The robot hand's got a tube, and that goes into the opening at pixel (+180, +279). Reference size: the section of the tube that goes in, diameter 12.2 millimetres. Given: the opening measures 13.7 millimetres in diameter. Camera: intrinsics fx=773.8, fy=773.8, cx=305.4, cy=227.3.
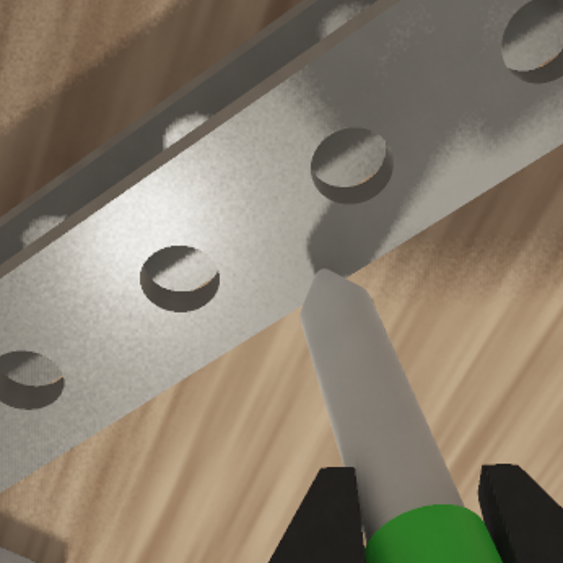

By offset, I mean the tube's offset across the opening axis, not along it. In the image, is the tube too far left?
No
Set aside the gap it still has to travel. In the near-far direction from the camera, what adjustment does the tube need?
Move it nearer the camera.
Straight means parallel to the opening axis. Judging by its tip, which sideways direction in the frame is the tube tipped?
Left
